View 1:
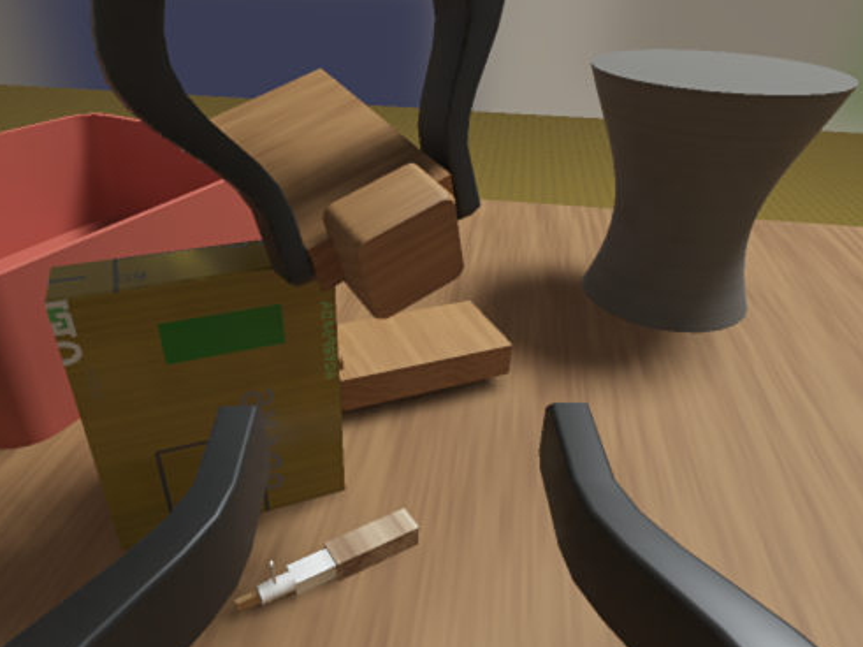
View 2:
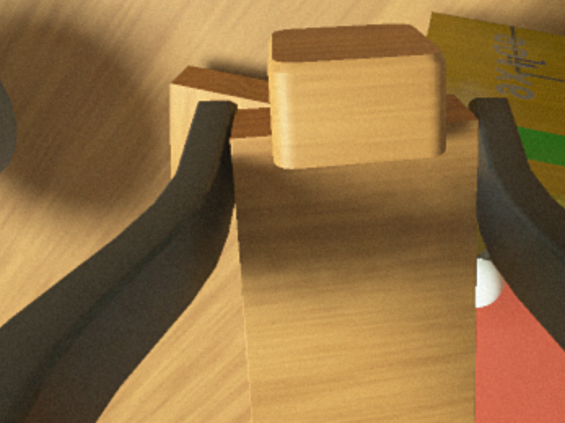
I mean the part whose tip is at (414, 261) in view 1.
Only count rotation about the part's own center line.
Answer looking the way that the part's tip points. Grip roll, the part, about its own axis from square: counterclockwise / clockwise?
Clockwise

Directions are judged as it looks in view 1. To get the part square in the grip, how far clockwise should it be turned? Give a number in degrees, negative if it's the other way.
7
